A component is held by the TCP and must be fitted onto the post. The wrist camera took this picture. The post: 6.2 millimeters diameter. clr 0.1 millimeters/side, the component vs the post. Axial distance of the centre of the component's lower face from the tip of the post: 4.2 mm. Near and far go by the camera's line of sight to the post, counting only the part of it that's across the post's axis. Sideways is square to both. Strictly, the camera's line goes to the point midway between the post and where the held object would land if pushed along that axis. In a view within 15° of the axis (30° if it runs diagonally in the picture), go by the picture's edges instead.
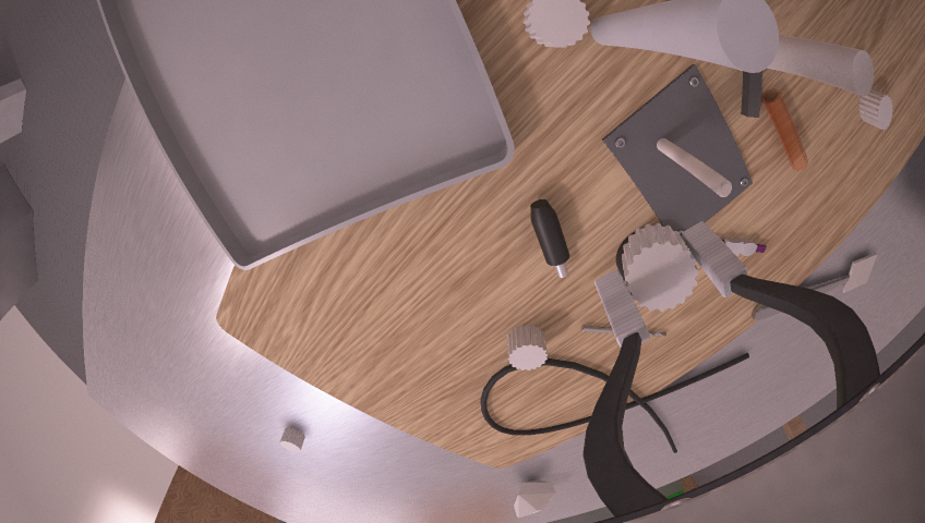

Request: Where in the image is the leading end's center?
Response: [654, 255]
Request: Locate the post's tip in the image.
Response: [726, 190]
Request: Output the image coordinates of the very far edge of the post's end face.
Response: [729, 193]
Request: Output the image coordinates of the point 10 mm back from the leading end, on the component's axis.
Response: [659, 269]
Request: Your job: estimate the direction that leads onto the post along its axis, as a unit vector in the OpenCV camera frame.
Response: [0.05, -0.57, 0.82]
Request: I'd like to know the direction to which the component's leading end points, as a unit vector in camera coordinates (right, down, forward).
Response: [0.33, -0.42, 0.85]
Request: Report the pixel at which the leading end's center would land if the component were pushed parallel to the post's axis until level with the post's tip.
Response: [649, 248]
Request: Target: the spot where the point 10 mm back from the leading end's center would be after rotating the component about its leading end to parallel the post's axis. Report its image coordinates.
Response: [666, 273]
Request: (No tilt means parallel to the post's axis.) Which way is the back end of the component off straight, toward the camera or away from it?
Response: Toward the camera, by 18°.
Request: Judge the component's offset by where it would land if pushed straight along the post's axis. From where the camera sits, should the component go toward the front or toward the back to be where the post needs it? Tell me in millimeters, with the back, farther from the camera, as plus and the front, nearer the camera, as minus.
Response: +7.5 mm
